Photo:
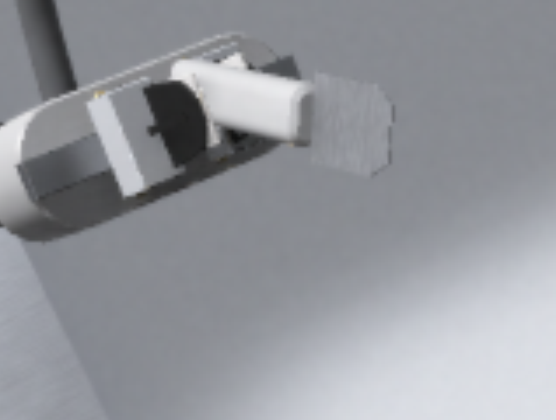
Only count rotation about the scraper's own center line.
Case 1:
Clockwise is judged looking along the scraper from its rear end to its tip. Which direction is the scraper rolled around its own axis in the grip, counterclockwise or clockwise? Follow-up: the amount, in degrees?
Counterclockwise, 18°
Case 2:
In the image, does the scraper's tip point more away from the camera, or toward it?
Toward
